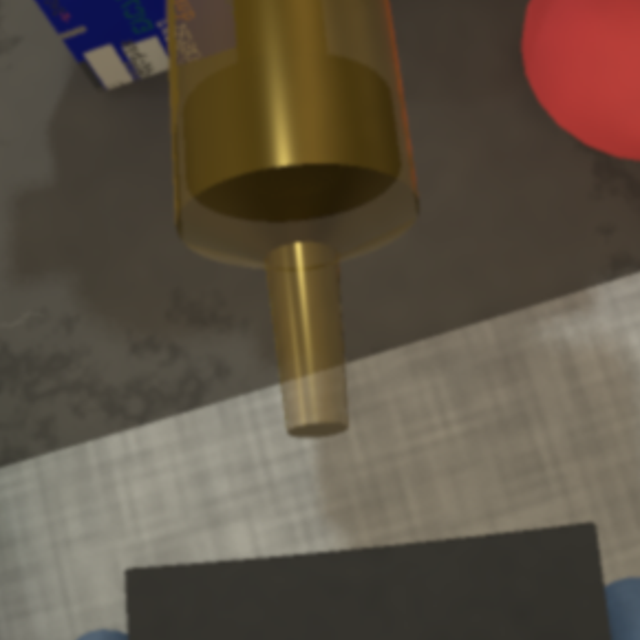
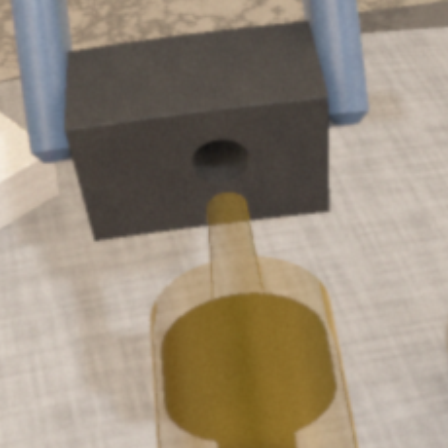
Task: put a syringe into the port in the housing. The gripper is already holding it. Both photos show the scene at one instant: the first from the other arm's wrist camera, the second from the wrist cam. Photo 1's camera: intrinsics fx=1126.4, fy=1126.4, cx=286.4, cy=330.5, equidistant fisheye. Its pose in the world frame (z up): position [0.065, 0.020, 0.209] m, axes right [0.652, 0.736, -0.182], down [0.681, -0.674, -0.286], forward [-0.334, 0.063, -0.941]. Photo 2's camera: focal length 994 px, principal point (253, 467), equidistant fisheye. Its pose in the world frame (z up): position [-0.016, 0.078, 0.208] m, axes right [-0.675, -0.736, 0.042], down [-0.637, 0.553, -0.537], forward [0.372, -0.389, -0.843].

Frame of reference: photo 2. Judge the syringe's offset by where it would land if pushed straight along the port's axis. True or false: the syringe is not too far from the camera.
True
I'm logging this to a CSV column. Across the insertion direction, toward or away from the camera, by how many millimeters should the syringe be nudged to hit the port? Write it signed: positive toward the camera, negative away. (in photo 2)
-2
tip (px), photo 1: (317, 430)
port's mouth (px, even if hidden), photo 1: (332, 566)
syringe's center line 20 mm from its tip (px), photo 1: (294, 178)
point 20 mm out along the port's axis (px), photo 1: (307, 300)
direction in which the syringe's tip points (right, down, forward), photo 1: [0.08, 0.94, -0.33]
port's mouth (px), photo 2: (220, 161)
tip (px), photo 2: (226, 206)
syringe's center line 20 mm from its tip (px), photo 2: (244, 346)
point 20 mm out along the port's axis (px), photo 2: (235, 285)
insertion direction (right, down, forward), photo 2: [-0.10, -0.85, 0.51]
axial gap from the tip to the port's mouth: 10 mm
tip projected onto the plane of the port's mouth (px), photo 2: (219, 151)
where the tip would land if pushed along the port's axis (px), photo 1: (330, 563)
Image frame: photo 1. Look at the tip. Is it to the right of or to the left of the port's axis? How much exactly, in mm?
0 mm
